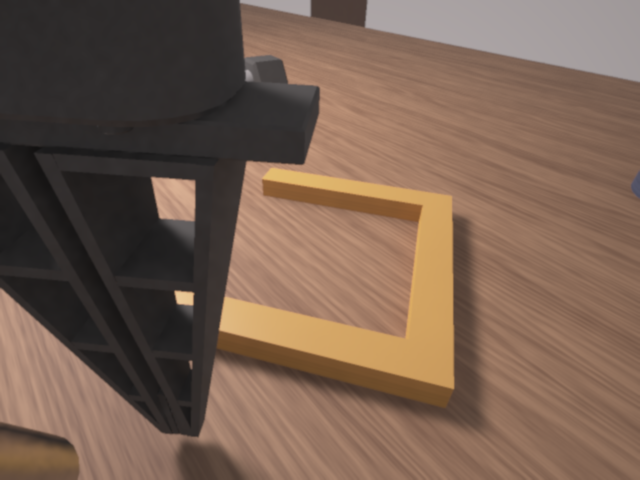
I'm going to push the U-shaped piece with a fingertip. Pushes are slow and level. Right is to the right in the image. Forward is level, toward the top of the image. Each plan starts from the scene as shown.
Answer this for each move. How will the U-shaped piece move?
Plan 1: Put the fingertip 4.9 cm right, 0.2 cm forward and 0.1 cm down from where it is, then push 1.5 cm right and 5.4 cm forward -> It slides along with almost no turn.
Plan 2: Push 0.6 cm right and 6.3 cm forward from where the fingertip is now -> It slides, and turns clockwise by about 10° (seen from above).
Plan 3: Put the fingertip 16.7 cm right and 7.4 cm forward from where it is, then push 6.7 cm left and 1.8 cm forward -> It slides along with almost no turn.
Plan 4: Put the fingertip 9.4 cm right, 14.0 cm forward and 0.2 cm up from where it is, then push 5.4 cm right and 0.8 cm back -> It slides, and turns clockwise by about 15° (seen from above).
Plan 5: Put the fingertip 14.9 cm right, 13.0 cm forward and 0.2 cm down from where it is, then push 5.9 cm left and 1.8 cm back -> It slides, and turns counterclockwise by about 10° (seen from above).
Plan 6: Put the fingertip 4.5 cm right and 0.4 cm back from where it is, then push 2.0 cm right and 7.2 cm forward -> It slides along with almost no turn.
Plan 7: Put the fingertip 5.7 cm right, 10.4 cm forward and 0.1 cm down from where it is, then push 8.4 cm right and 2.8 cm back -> It slides along with almost no turn.
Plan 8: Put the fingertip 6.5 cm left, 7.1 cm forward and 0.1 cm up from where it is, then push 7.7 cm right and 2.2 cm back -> It slides, and turns counterclockwise by about 15° (seen from above).
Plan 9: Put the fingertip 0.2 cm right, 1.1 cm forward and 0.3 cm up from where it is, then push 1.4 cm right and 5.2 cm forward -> It slides, and turns clockwise by about 10° (seen from above).
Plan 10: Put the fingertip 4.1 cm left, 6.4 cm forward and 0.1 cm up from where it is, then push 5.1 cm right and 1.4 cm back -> It slides, and turns counterclockwise by about 15° (seen from above).
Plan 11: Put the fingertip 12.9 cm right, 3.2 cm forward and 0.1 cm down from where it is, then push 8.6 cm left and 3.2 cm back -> It slides, and turns clockwise by about 20° (seen from above).
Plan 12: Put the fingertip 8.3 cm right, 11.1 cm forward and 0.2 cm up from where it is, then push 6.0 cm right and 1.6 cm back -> It slides, and turns clockwise by about 10° (seen from above).
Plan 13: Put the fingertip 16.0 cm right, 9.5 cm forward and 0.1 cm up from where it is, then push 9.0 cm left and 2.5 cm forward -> It slides, and turns counterclockwise by about 20° (seen from above).
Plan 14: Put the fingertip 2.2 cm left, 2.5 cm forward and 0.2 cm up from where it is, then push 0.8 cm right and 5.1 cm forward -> It slides, and turns clockwise by about 15° (seen from above).
